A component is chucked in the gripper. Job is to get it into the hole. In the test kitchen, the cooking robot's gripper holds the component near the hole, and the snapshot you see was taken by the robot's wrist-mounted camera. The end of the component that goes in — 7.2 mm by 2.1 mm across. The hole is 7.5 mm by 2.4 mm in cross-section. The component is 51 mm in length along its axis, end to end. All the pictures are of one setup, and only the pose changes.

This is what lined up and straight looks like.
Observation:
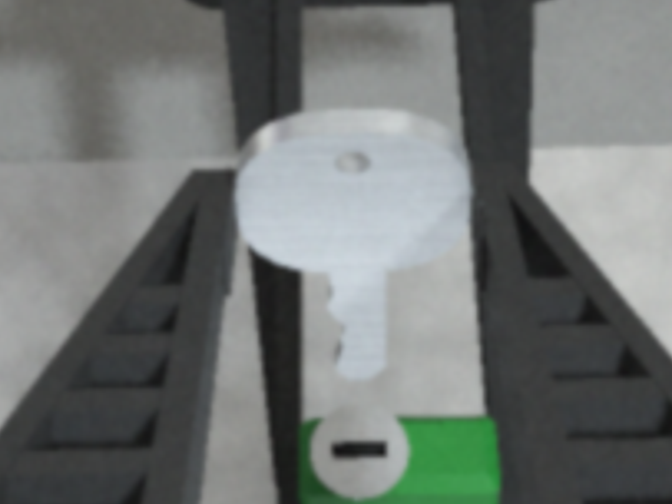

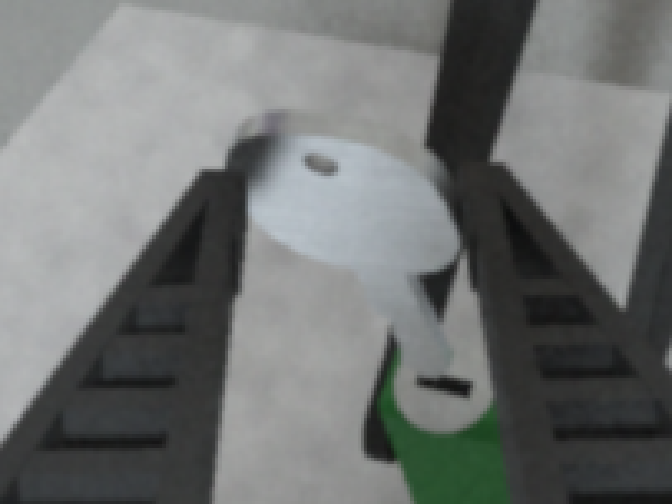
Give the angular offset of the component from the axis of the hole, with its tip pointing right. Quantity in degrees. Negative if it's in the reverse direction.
5.1
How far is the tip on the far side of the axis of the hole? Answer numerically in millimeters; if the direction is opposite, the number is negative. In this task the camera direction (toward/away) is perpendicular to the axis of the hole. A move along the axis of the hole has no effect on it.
-1.7
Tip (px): (430, 370)
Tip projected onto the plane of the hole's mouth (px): (438, 398)
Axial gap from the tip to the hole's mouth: 7.2 mm

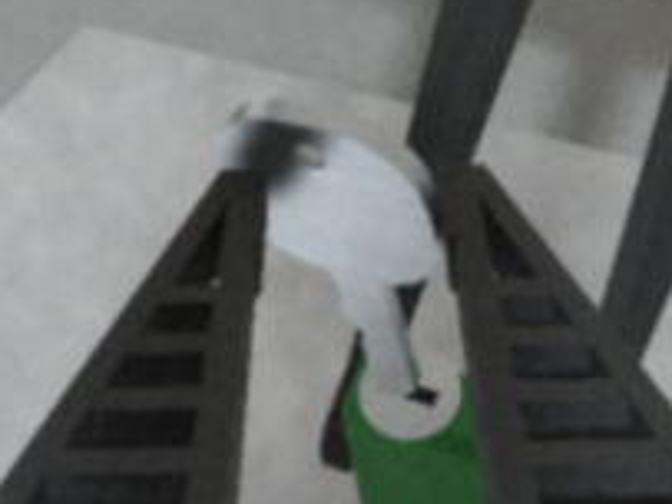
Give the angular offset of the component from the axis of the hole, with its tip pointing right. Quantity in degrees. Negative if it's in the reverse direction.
5.8
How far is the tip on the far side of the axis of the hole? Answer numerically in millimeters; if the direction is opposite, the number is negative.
-3.1
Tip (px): (396, 389)
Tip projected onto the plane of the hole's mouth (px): (400, 415)
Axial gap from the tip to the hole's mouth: 6.1 mm

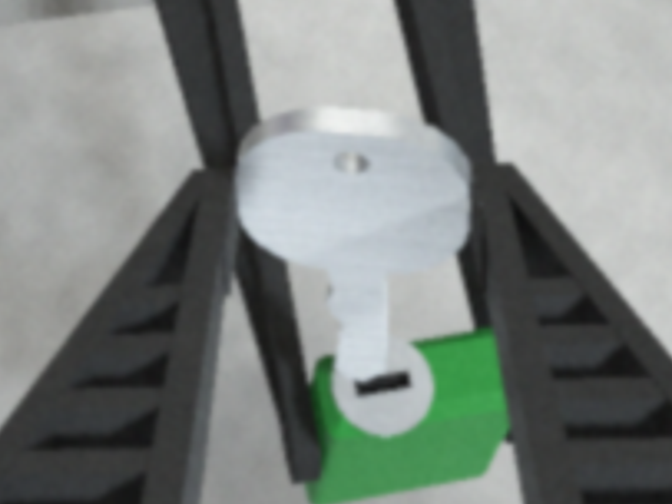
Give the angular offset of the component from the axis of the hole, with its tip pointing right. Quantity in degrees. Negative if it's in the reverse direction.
9.4
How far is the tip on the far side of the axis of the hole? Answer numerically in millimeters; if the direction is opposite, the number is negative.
-2.2
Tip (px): (357, 372)
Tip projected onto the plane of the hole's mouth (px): (352, 390)
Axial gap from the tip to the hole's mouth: 6.0 mm

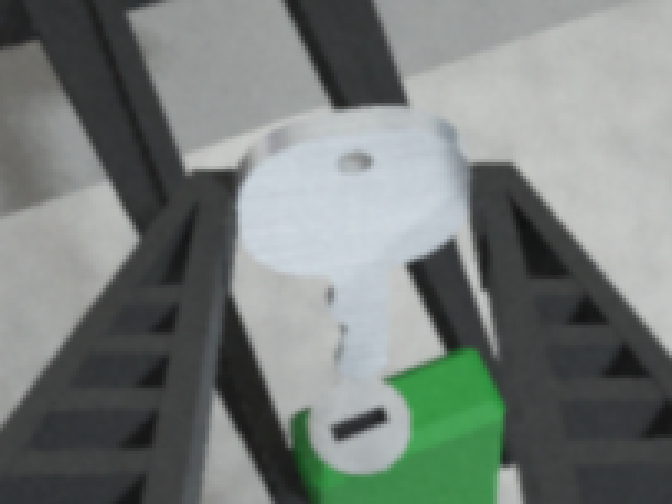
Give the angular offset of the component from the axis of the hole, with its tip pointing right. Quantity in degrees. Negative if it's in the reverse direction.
-0.2
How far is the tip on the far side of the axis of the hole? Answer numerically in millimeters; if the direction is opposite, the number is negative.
3.3
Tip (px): (357, 372)
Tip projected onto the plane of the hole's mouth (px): (358, 399)
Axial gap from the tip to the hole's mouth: 6.7 mm

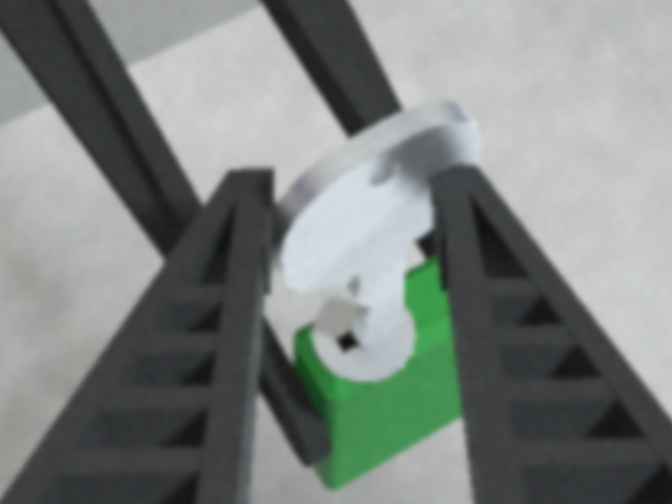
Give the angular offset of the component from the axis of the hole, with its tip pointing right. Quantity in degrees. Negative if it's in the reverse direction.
1.0
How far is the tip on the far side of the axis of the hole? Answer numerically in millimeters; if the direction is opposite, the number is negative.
-0.5
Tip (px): (374, 336)
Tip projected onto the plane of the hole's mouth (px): (374, 337)
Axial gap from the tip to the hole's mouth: 0.3 mm

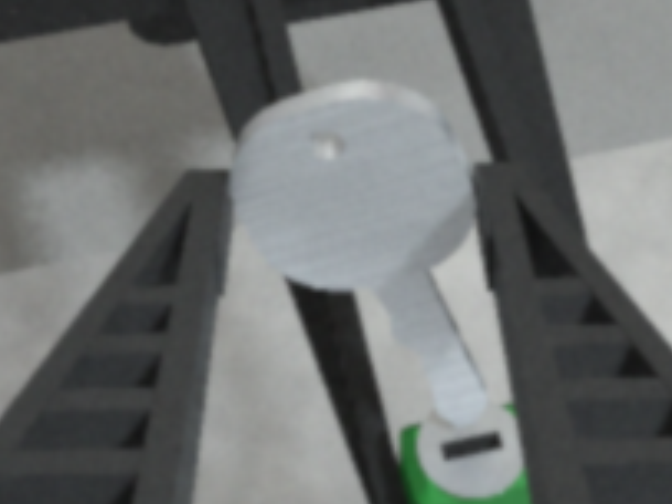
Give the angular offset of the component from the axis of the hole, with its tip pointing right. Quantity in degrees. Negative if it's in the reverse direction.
20.3
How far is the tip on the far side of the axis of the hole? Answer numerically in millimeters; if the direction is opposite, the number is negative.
2.0
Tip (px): (467, 418)
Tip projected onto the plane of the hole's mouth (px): (466, 430)
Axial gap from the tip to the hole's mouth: 2.6 mm

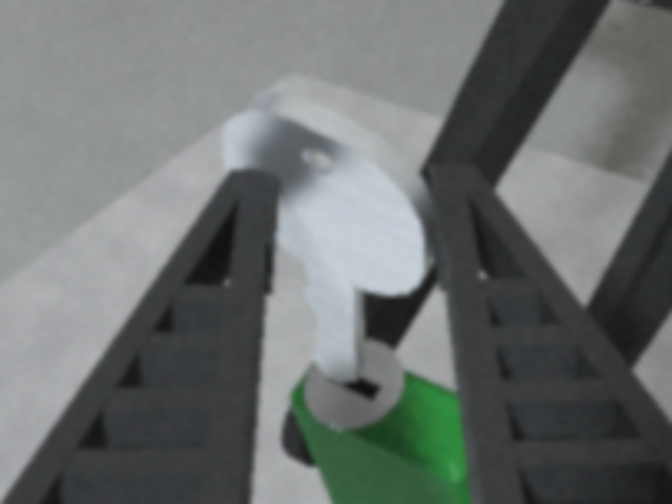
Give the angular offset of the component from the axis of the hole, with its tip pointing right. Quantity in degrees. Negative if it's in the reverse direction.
-9.5
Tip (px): (335, 373)
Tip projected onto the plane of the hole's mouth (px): (341, 388)
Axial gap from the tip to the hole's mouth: 3.0 mm
